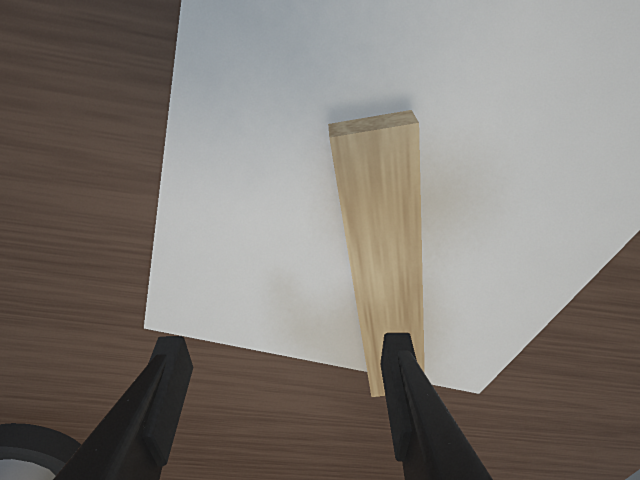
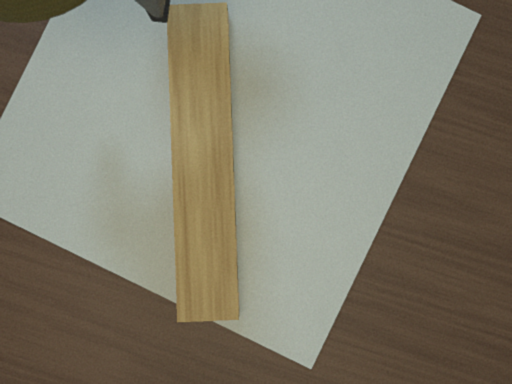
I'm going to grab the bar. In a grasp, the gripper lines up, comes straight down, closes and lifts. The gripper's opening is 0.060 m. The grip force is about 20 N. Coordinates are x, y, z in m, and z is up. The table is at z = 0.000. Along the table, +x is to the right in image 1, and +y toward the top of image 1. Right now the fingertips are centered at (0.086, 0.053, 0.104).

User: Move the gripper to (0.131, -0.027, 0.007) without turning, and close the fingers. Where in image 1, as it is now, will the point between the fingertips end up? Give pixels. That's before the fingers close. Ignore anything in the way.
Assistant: (372, 303)

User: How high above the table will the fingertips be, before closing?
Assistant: 0.007 m

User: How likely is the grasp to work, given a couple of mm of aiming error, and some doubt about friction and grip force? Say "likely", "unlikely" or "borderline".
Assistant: borderline
